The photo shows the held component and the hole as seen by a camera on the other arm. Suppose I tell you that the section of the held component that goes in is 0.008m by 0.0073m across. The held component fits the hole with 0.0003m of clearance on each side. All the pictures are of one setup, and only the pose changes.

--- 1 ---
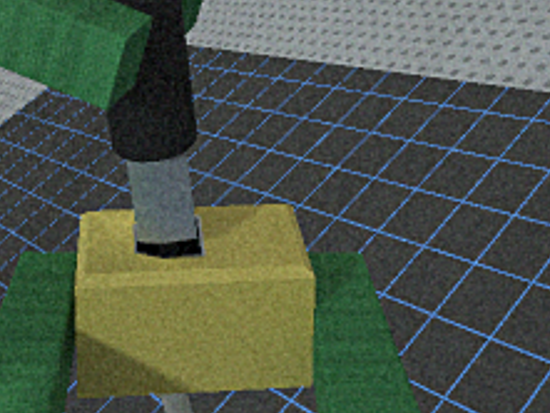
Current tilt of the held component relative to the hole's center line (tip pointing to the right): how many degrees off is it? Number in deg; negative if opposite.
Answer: 7
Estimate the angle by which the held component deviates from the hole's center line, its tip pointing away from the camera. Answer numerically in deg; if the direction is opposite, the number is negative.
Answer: -1
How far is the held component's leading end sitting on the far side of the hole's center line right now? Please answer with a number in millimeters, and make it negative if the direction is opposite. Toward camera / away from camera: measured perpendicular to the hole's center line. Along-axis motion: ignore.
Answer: -0.1
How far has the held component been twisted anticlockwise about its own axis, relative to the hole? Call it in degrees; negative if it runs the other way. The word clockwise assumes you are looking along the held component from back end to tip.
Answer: 1
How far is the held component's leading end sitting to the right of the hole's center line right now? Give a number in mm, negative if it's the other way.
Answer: -0.3
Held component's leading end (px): [166, 226]

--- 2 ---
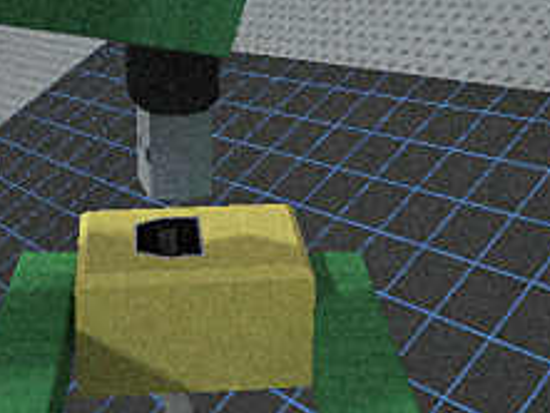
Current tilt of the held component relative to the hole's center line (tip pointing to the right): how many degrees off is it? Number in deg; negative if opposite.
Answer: 0
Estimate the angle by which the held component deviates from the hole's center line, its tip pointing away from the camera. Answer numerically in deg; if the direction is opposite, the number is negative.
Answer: 0
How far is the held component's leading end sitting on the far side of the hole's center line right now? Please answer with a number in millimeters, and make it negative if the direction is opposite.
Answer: -1.3
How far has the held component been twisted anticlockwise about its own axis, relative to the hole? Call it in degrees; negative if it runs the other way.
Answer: 14
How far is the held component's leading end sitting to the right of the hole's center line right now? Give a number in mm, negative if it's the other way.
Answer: 0.5
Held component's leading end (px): [172, 185]

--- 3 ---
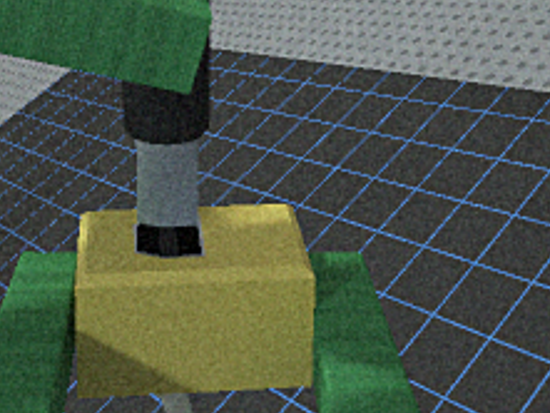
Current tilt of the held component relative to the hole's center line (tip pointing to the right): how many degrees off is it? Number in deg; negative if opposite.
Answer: 0
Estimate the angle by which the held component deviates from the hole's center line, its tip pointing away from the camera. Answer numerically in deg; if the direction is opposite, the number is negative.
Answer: 0
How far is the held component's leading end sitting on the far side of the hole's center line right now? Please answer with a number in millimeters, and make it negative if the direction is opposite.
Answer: 0.0
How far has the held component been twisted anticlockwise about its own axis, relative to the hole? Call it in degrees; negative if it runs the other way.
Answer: 0
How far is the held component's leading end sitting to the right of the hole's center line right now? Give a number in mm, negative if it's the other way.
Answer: -0.3
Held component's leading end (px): [166, 211]

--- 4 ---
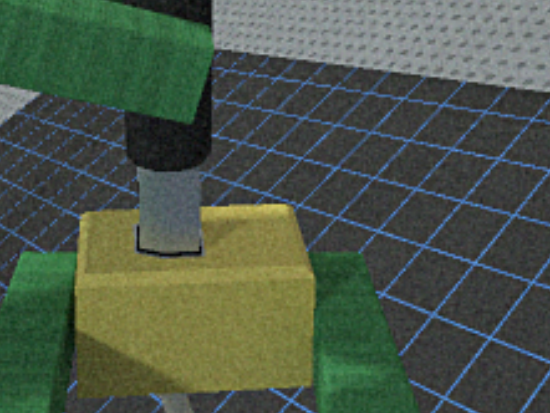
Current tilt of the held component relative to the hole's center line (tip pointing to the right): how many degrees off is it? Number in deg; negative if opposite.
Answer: 0
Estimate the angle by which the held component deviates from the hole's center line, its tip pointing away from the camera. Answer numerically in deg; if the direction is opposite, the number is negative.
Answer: 0
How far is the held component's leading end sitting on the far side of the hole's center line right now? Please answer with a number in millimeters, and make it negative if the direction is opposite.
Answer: 0.0
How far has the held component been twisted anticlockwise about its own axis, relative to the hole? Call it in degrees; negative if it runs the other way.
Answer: 0
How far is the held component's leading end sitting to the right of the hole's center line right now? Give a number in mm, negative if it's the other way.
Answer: 0.0
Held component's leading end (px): [168, 236]

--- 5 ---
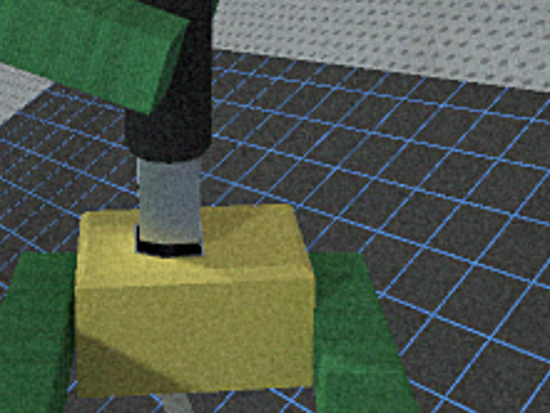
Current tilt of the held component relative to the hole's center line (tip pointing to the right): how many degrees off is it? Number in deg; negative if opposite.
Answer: 0
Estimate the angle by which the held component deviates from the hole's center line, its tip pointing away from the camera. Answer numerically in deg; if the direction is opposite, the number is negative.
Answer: 0
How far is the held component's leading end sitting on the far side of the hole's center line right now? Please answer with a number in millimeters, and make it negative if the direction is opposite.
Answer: 0.0
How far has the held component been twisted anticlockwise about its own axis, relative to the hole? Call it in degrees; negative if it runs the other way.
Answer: 0
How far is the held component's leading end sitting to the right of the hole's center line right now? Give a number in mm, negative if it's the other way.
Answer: 0.0
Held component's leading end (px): [168, 227]

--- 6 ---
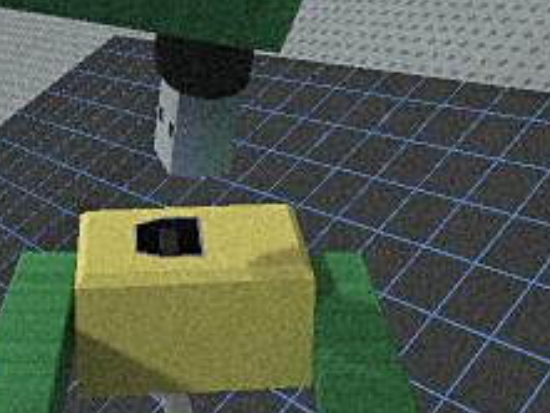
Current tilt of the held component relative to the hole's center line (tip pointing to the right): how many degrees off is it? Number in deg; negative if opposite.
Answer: -6
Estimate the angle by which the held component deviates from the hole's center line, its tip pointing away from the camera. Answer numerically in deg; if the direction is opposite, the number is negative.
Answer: 7
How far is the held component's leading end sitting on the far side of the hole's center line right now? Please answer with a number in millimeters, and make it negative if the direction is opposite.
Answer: -2.4
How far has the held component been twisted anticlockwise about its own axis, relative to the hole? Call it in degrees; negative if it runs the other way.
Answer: 18
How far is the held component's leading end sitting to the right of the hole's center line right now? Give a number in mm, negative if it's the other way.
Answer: 2.6
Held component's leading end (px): [189, 159]

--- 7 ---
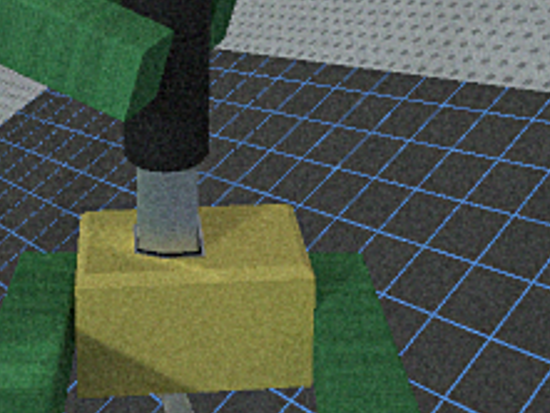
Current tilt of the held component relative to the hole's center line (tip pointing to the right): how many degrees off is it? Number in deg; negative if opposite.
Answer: 0
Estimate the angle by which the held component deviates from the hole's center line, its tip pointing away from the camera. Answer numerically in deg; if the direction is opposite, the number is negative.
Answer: 0
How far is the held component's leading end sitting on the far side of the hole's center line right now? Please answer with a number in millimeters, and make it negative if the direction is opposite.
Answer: -0.1
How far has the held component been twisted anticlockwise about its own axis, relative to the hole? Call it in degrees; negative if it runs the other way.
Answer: 0
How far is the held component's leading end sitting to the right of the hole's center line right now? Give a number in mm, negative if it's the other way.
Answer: -0.2
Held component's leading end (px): [166, 236]

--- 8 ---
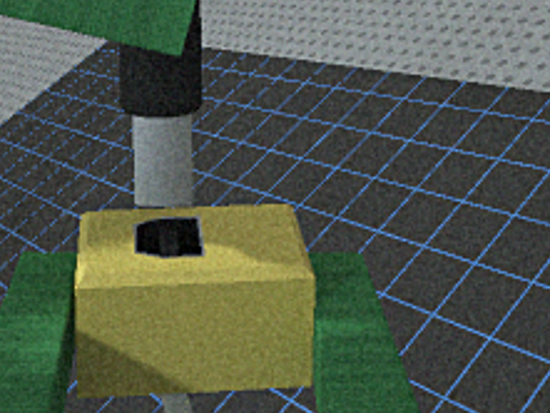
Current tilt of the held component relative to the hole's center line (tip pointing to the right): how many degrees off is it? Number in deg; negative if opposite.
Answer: 1
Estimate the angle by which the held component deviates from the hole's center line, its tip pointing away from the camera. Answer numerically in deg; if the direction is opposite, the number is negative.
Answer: -10
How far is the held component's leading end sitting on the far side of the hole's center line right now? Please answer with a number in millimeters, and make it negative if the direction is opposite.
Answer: 4.4
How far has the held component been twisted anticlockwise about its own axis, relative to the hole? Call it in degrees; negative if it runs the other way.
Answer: 0
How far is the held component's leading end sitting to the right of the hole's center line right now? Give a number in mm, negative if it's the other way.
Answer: -0.7
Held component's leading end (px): [163, 197]
